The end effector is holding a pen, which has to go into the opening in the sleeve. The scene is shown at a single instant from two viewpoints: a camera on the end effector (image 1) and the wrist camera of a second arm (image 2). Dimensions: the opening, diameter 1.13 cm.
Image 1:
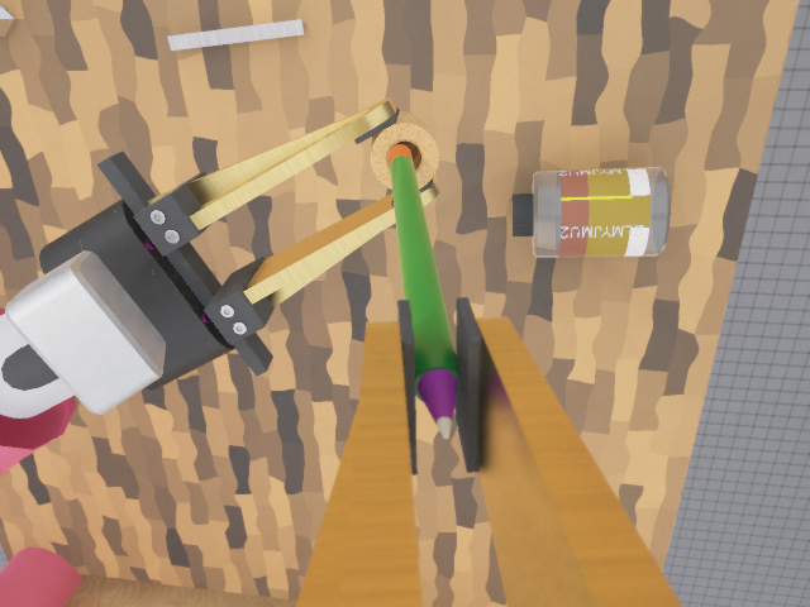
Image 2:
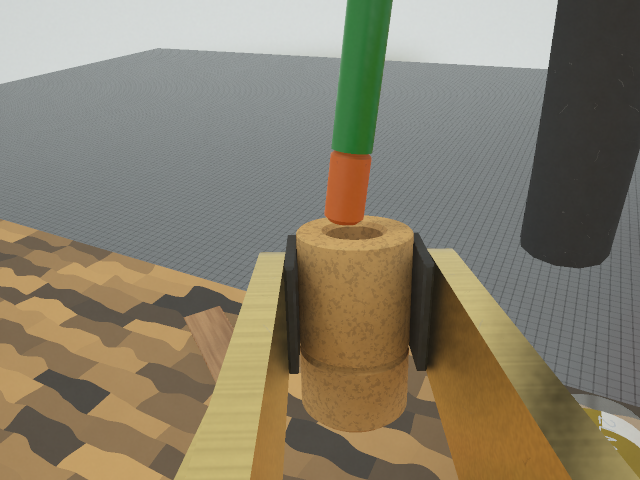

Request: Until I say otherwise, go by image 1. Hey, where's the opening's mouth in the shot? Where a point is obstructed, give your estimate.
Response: (405, 158)
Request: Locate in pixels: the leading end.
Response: (399, 155)
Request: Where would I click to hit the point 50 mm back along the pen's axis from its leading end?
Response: (408, 209)
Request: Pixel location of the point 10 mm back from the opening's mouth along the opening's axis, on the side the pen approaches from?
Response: (406, 163)
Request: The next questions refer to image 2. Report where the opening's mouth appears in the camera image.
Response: (354, 229)
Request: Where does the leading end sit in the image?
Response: (343, 220)
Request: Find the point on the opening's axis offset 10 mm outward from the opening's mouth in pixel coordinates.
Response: (354, 179)
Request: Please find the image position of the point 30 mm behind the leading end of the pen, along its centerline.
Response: (362, 58)
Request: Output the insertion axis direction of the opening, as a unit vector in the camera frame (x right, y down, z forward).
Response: [0.02, 0.95, 0.31]
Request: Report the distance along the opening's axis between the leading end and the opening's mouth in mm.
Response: 2 mm
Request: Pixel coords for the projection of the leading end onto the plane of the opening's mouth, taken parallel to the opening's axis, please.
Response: (343, 231)
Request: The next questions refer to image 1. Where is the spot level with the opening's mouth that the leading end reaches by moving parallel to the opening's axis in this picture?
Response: (399, 154)
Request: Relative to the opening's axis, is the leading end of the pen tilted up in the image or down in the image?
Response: up
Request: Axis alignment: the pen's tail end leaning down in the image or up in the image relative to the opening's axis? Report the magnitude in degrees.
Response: down, 7 degrees
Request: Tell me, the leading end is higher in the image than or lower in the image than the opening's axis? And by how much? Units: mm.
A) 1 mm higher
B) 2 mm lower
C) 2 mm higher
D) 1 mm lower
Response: C
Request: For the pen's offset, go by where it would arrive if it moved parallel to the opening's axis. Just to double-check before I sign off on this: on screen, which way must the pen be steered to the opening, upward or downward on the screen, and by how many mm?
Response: Downward, 2 mm
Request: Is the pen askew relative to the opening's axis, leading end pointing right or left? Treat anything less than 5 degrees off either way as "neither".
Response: neither
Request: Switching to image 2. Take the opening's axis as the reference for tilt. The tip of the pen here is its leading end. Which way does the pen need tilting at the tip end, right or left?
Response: Right
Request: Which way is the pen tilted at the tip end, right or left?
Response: Left
